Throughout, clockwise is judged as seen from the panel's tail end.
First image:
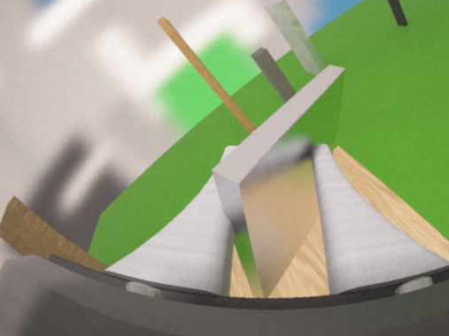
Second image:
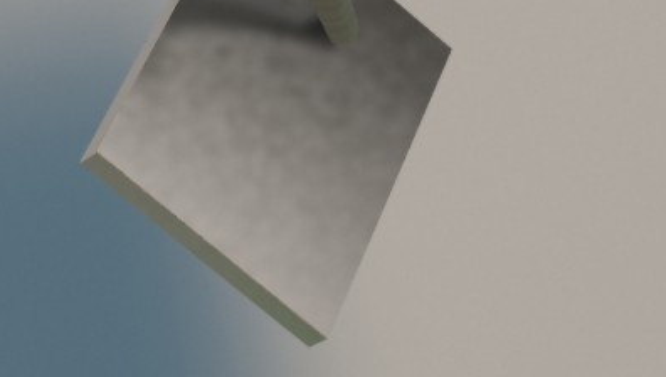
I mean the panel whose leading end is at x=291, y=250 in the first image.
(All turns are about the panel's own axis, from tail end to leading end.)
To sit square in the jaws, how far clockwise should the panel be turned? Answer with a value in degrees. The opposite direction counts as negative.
-31
